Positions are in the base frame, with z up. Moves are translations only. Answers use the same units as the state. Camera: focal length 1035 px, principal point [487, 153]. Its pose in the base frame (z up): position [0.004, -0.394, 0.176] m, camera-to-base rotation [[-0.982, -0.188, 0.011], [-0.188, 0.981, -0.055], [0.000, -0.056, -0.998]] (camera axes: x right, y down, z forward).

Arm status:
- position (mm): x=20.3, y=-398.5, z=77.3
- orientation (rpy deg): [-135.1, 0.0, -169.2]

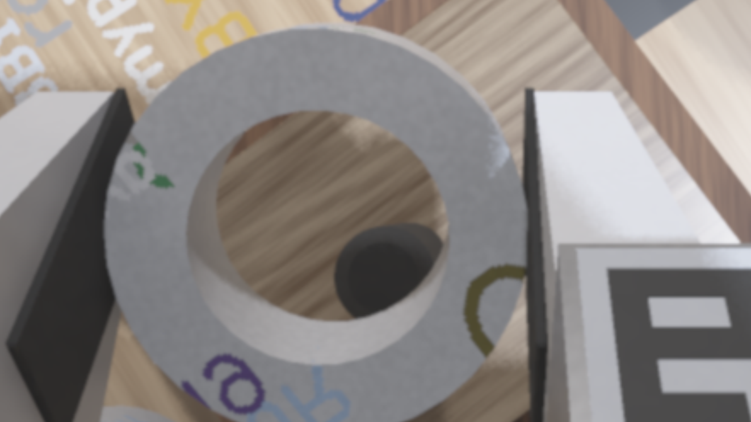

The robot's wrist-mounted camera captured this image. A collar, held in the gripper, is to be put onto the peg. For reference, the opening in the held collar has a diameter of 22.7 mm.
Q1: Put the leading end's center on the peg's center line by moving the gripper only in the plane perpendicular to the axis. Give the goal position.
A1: x=15.6, y=-391.7, z=77.3
